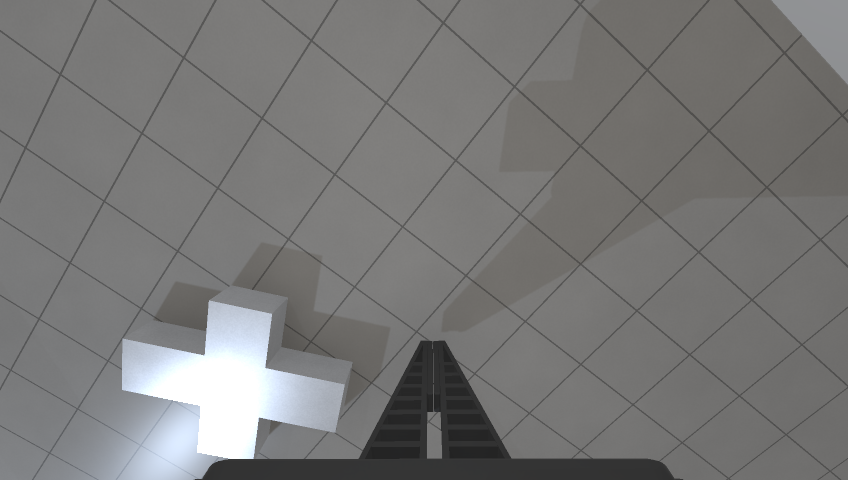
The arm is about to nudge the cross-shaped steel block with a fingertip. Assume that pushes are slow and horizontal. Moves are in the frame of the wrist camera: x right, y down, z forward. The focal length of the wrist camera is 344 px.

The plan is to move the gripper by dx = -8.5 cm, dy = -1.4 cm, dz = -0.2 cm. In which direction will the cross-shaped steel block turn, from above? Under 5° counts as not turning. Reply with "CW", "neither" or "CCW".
CCW

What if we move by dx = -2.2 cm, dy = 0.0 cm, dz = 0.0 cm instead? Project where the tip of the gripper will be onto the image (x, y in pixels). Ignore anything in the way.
[385, 349]

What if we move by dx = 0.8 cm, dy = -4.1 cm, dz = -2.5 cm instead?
[456, 263]

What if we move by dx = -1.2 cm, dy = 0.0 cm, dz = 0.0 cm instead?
[407, 349]

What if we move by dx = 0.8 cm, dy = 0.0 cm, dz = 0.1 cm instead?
[450, 348]

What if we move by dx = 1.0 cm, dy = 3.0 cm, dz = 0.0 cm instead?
[454, 413]
